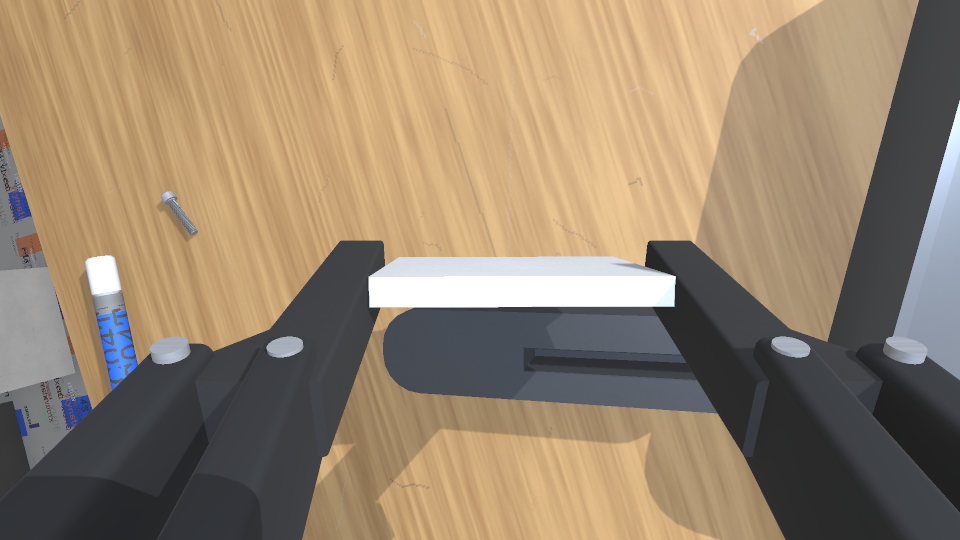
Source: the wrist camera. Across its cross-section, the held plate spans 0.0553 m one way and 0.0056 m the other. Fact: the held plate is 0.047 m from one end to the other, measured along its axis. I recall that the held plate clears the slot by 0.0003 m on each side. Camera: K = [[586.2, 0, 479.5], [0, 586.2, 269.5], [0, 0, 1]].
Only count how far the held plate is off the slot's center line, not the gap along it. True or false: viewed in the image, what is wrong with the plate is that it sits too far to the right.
False
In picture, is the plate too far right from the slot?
No
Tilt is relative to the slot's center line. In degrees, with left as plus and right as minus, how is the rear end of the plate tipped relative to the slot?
-15.6°
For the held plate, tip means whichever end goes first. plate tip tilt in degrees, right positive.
-15.6
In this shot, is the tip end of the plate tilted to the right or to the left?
It's tilted to the left.
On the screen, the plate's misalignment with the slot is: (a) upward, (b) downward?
(a) upward
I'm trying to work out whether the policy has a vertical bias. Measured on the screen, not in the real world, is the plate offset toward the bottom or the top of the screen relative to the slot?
Top
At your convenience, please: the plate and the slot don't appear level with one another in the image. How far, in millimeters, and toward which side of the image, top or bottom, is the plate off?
Toward the top, 26.1 mm
